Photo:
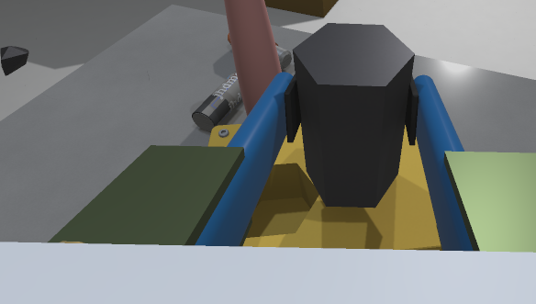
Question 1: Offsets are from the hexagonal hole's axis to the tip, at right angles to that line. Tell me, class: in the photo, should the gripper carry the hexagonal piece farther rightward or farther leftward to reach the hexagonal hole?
It should carry it farther leftward.
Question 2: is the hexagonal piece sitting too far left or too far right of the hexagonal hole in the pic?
too far right
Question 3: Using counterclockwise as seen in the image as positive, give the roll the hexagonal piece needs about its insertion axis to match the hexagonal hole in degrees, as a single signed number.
7.4
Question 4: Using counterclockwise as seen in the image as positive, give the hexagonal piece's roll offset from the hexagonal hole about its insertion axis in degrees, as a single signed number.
-7.4
